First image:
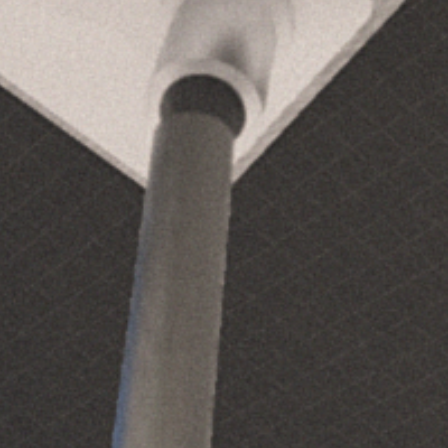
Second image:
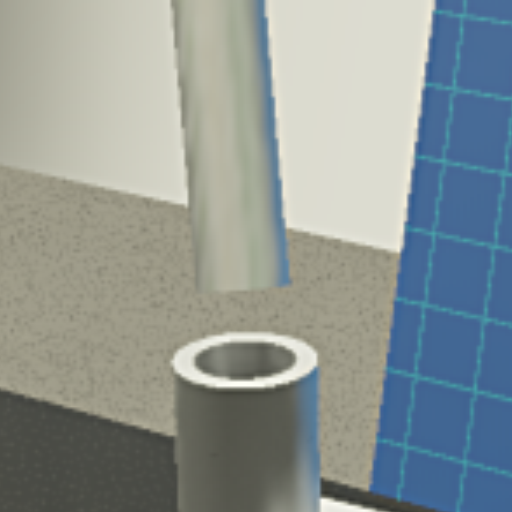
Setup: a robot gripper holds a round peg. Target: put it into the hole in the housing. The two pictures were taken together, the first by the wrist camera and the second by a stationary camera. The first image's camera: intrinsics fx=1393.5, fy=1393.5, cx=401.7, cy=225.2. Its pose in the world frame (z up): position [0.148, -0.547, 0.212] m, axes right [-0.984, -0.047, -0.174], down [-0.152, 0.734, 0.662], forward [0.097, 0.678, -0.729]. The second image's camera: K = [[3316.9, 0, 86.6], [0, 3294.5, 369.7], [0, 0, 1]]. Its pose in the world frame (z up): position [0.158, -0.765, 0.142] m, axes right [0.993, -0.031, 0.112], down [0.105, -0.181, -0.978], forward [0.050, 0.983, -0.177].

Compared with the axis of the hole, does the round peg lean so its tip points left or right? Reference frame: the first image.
Left

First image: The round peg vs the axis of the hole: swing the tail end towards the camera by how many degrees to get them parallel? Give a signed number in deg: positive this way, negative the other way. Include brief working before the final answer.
If it were straight, the round peg would be seen about 28° from end-on
It's seen about 48° from end-on
Its tail end leans 48 - 28 = 20° away from the camera, so its tip points towards the camera
Final answer: 20
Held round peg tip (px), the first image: (194, 140)
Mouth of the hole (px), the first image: (202, 113)
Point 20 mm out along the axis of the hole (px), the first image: (179, 196)
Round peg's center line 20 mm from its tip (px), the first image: (179, 281)
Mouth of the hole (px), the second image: (245, 360)
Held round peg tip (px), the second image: (243, 289)
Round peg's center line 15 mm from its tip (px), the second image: (230, 137)
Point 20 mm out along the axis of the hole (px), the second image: (239, 169)
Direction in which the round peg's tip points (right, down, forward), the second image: [0.09, 1.00, 0.04]
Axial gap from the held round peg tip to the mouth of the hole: 7.7 mm
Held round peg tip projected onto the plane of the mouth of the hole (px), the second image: (245, 361)
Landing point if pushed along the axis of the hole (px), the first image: (202, 110)
